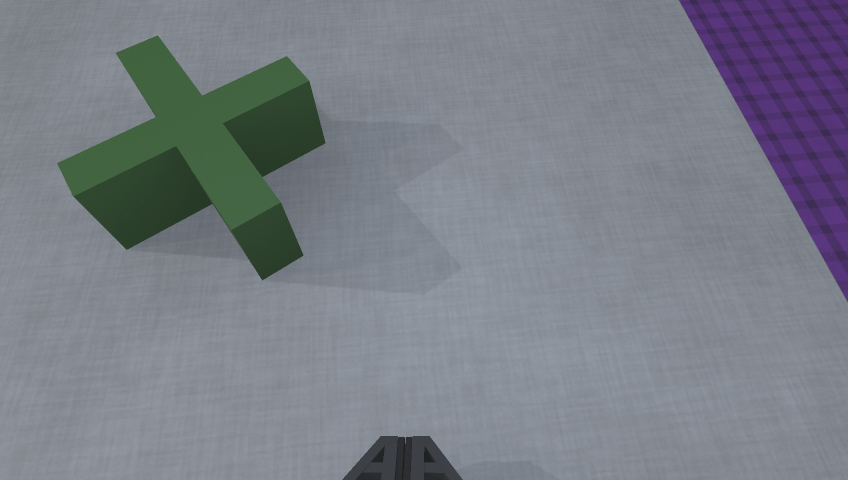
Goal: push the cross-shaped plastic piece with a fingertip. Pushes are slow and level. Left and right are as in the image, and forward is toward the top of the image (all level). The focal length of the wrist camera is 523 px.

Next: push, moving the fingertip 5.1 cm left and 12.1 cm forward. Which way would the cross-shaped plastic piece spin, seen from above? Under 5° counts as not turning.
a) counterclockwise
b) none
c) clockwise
a

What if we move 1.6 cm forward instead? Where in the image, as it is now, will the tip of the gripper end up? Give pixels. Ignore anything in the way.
(406, 379)

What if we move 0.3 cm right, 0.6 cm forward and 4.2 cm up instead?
(411, 368)
